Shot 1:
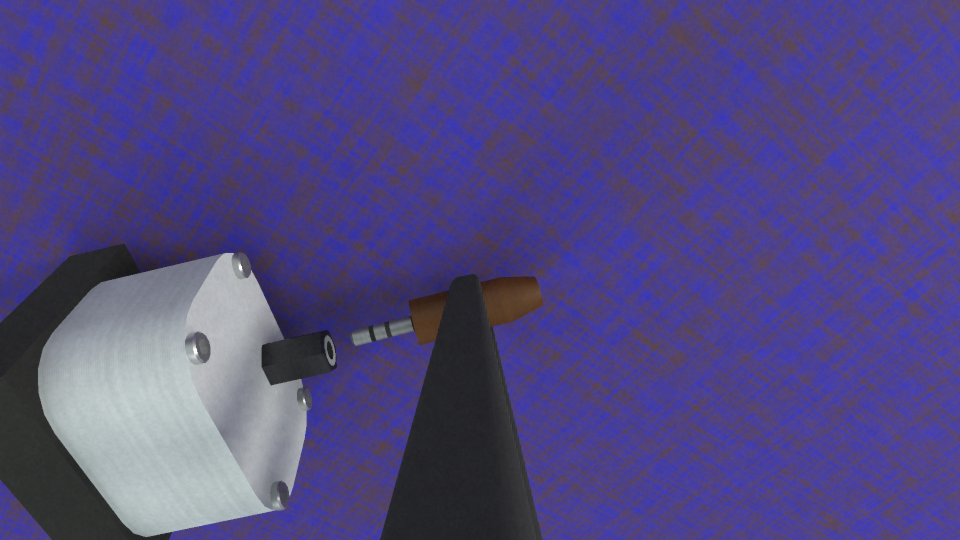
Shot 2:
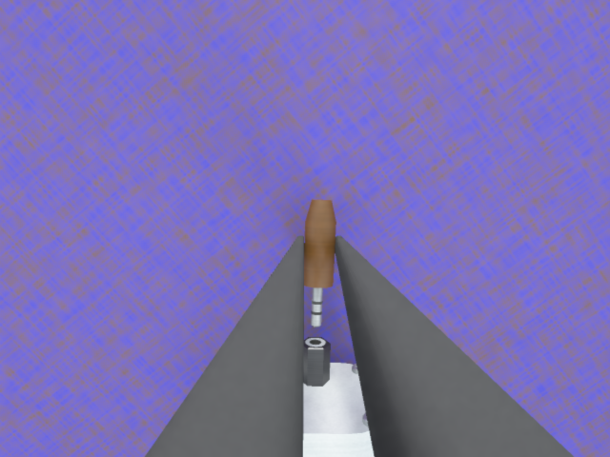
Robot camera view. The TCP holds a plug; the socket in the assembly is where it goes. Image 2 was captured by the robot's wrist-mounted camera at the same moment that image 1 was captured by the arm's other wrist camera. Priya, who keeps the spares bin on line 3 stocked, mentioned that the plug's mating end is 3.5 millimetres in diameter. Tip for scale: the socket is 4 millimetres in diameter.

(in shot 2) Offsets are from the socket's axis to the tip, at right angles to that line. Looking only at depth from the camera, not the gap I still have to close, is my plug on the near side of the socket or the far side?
It's on the far side.
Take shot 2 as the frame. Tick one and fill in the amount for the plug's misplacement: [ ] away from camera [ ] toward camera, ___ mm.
Away from camera, 2.8 mm
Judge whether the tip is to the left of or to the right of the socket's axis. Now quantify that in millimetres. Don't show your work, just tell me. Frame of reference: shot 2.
Right, 0.1 mm
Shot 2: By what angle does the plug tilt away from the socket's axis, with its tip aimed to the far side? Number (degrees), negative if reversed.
-6
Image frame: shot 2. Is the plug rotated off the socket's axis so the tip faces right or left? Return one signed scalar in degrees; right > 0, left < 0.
-1
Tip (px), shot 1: (351, 338)
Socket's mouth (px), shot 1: (329, 350)
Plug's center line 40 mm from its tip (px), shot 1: (530, 293)
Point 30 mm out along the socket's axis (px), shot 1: (466, 319)
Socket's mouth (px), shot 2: (315, 342)
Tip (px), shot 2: (315, 326)
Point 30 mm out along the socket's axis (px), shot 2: (317, 253)
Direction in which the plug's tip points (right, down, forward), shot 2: [-0.04, 0.99, 0.09]
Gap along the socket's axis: 4.5 mm
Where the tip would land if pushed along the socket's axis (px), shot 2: (315, 338)
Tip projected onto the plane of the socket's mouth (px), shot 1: (331, 343)
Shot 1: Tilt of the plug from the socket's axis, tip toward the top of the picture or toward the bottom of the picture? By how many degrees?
Down, 2 degrees
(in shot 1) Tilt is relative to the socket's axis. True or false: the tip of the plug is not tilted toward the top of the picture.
True
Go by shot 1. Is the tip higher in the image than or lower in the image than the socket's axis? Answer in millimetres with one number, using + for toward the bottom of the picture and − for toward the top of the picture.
-1.4
